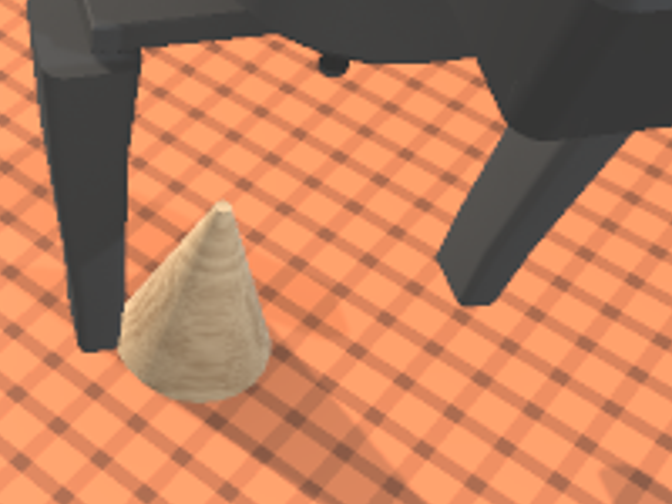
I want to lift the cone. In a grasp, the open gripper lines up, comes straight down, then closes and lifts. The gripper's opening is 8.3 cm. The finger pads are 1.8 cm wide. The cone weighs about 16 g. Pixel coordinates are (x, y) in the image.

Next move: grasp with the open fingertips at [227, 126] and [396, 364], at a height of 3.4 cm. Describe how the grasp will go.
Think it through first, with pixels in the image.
Way in: clear.
Between the pads: nothing. They close 0.8 cm to the side of it.
Answer: The fingers miss it, and close on air.
